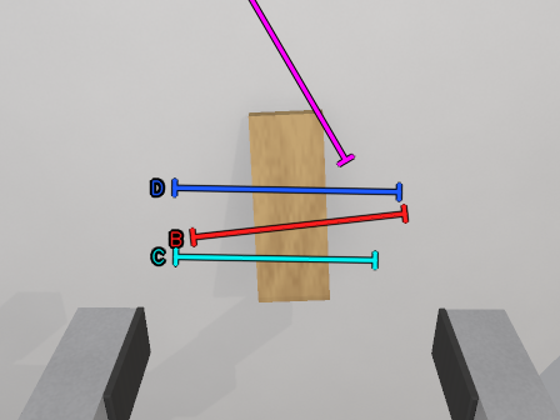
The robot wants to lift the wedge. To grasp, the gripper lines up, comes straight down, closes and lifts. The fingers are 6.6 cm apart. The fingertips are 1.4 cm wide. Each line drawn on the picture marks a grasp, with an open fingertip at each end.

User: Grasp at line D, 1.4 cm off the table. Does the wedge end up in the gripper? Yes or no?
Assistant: No
